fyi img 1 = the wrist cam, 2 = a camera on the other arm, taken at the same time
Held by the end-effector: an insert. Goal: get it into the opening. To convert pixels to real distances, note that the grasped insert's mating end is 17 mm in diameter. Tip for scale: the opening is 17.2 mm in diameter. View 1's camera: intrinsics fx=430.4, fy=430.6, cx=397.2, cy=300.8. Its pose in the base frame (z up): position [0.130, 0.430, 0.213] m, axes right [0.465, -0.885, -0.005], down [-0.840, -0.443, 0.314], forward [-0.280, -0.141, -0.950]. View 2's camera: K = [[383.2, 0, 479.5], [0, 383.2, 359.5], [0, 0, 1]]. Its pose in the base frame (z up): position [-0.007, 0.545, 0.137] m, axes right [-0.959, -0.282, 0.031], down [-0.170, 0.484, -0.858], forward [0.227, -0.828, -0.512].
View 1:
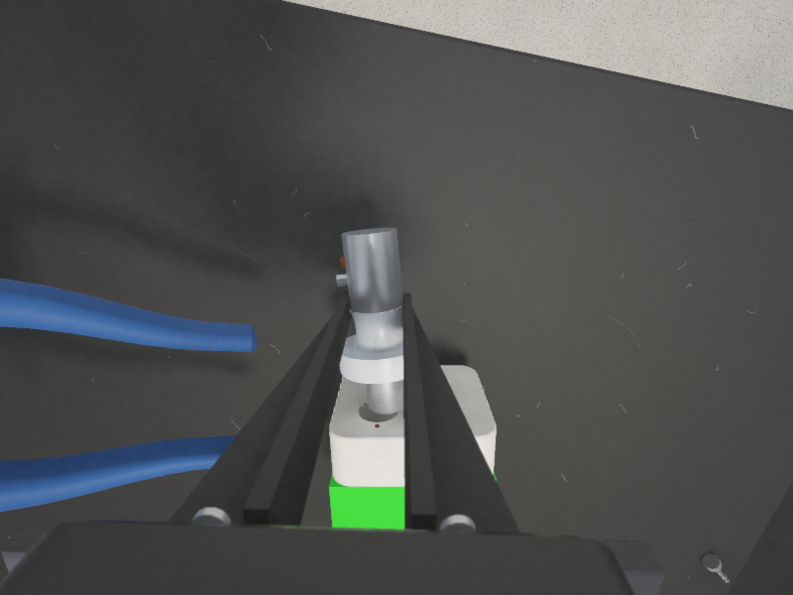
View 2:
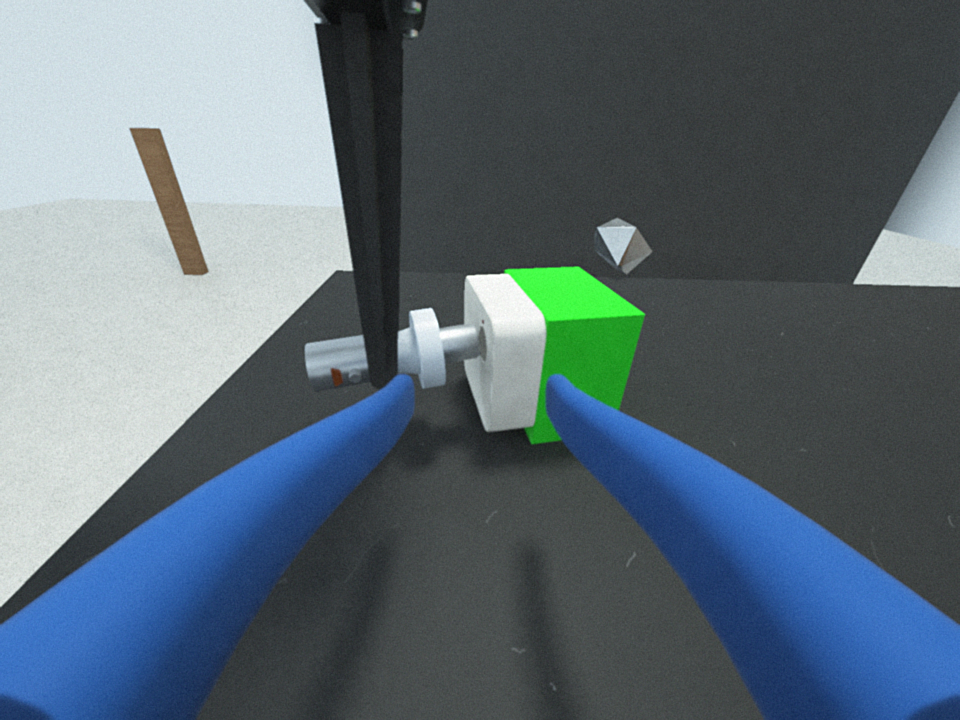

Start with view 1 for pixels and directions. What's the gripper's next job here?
Swing the insert's rear end 4 deg right and 4 deg towards the camera, pivoting on its tip. Shift the insert 4.3 mm left. Then push it straight in.
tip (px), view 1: (388, 404)
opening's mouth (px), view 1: (378, 410)
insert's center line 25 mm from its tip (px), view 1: (382, 350)
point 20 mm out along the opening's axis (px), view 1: (377, 369)
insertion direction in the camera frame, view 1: [0.02, 0.95, 0.31]
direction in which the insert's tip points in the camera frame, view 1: [0.09, 0.96, 0.25]
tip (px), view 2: (474, 340)
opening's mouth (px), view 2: (482, 344)
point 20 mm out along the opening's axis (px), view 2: (440, 347)
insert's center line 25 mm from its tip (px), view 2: (423, 349)
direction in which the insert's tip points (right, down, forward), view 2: [0.96, -0.17, 0.23]
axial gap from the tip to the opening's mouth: 2.8 mm
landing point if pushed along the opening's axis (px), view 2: (480, 340)
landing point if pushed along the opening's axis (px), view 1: (388, 410)

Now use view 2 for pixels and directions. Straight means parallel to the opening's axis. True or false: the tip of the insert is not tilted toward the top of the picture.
False
